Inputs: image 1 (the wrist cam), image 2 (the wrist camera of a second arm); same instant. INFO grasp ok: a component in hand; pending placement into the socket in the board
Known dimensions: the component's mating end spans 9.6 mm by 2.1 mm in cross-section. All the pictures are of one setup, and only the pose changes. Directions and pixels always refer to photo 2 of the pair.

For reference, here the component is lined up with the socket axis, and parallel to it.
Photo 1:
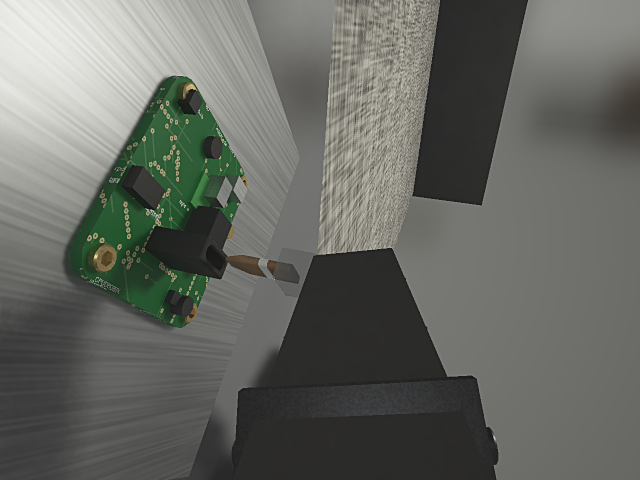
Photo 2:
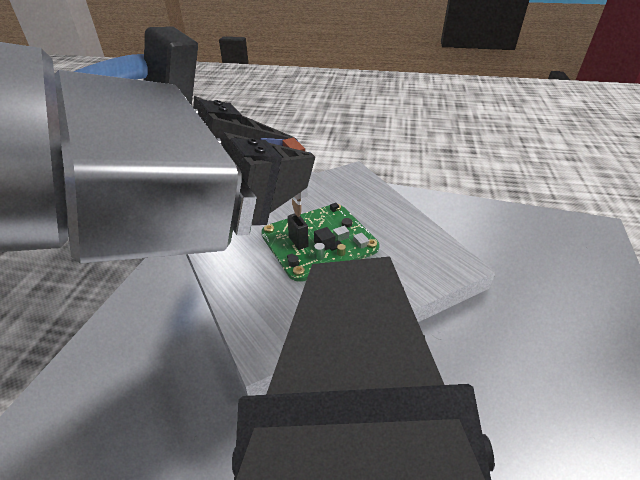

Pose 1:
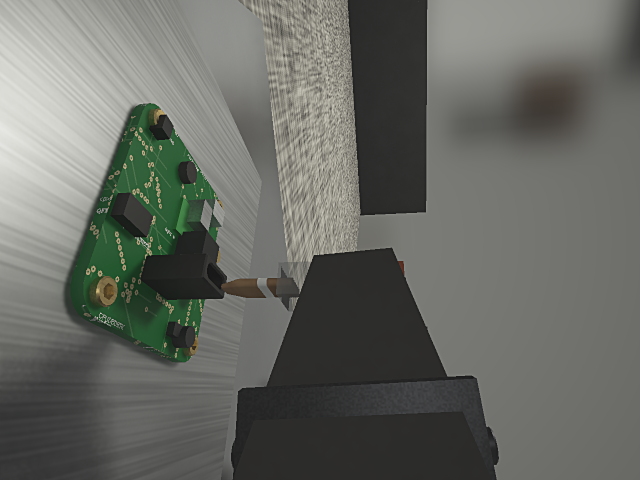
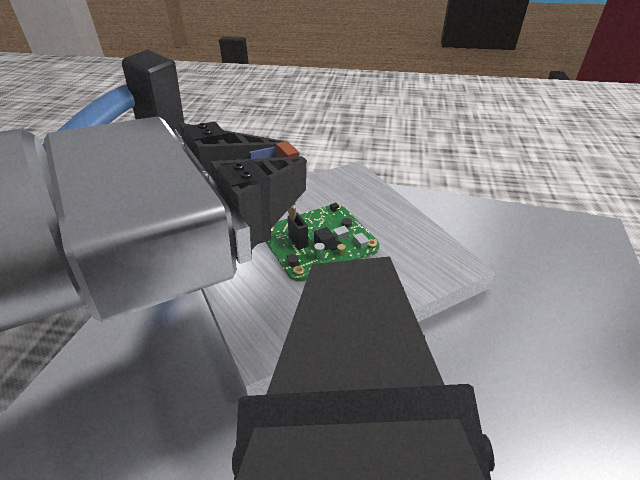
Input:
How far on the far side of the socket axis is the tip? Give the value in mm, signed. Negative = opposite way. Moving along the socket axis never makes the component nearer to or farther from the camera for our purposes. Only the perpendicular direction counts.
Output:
-1
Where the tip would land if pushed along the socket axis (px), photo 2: x=292, y=222
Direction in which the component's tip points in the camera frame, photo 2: [0.01, 0.76, 0.66]
